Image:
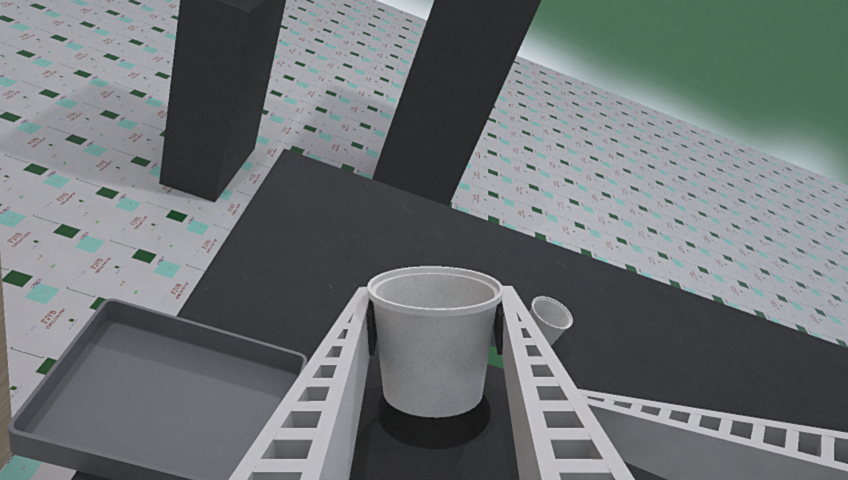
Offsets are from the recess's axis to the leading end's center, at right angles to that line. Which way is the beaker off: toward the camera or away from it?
Toward the camera, 2 mm.
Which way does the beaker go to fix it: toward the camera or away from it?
Away from the camera, 2 mm.
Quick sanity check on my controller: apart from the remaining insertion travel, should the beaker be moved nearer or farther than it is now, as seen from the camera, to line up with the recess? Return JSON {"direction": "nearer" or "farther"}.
{"direction": "farther"}
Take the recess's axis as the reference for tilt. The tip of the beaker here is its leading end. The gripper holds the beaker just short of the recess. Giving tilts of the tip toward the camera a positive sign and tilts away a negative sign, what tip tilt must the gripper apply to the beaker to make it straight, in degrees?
-9°
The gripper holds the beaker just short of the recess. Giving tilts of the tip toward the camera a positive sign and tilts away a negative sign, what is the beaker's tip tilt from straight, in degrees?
+9°
